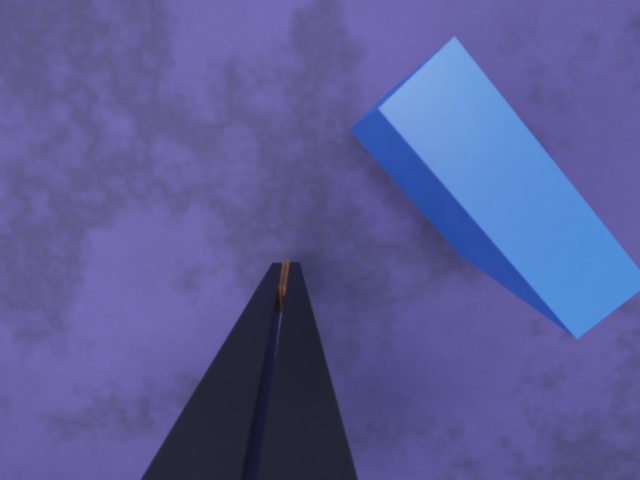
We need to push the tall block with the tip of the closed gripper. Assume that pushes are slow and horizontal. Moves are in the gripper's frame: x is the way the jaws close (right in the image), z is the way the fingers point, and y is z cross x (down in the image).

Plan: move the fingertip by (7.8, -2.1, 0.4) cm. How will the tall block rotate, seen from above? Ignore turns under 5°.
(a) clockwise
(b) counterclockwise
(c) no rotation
b
